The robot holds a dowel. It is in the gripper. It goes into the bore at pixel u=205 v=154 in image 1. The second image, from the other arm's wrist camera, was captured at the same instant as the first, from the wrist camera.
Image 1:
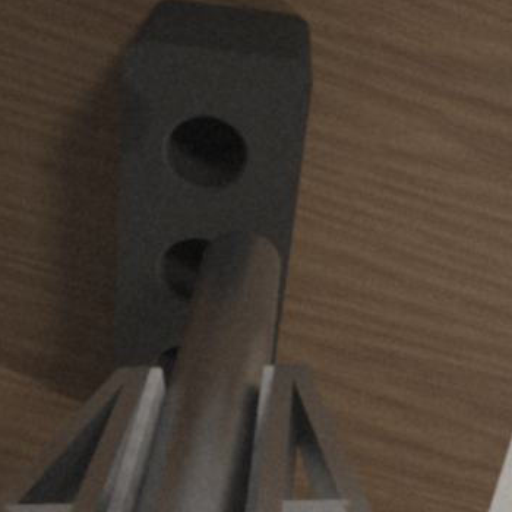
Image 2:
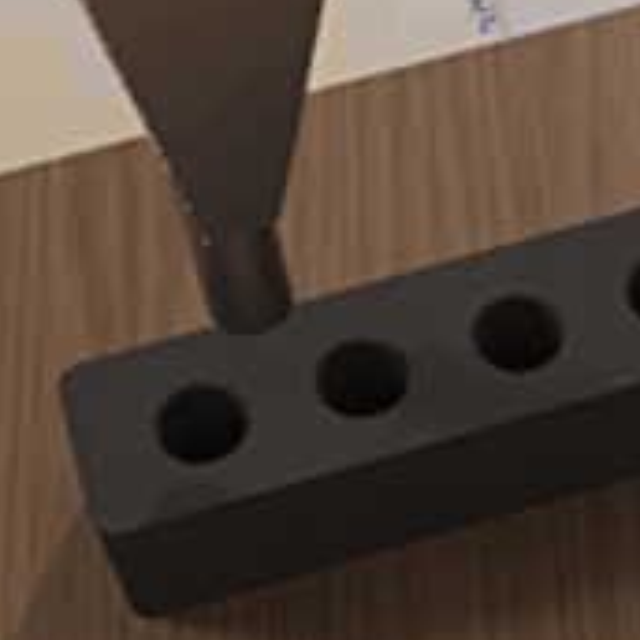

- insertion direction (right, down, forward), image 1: [-0.03, -0.42, 0.90]
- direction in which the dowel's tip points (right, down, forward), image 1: [0.01, -0.43, 0.90]
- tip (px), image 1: [241, 264]
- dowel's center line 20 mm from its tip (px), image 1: [223, 362]
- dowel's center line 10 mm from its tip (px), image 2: [237, 251]
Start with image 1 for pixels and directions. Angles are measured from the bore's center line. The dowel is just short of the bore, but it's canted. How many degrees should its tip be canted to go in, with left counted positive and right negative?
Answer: +2°
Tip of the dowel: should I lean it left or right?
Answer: Left.
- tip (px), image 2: [250, 299]
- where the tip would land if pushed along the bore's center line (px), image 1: [247, 217]
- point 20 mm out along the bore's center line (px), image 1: [187, 225]
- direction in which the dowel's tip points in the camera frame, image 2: [0.01, 0.46, 0.89]
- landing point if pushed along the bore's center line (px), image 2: [266, 357]
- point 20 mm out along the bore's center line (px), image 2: [169, 329]
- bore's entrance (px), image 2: [201, 423]
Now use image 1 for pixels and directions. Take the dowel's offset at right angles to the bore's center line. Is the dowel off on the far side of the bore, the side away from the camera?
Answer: Yes
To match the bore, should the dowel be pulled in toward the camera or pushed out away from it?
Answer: Pulled in
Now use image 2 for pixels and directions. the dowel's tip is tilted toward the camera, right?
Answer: no
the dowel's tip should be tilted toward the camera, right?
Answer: yes
